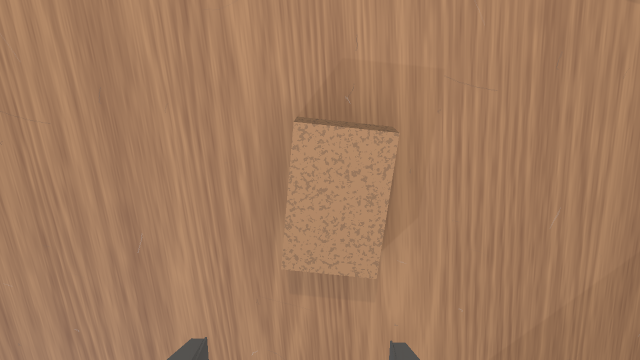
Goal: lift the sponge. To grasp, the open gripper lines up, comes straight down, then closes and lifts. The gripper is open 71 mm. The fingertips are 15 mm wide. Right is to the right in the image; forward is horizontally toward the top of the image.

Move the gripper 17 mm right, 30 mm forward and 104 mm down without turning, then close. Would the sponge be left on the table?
No

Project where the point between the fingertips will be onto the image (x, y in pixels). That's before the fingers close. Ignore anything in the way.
(337, 198)
